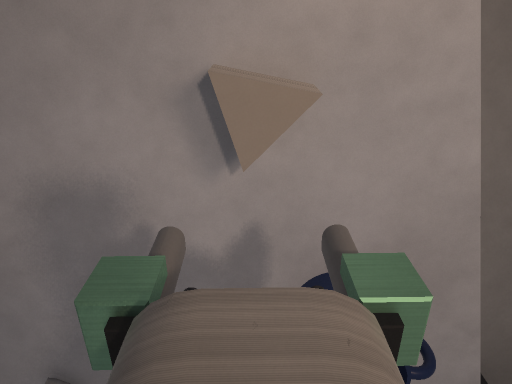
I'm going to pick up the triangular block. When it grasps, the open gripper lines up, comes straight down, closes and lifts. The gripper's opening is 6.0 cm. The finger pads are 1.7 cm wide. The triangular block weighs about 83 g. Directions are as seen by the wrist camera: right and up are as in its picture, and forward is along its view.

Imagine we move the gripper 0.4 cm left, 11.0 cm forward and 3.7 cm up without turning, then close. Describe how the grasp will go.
A finger catches its edge, and pushes it aside.

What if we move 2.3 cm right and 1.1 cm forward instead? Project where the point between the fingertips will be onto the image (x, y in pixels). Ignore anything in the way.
(301, 237)

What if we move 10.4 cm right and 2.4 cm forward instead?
(457, 233)

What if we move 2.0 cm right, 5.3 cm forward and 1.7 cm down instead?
(288, 256)

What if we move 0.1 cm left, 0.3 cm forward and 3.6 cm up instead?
(251, 160)
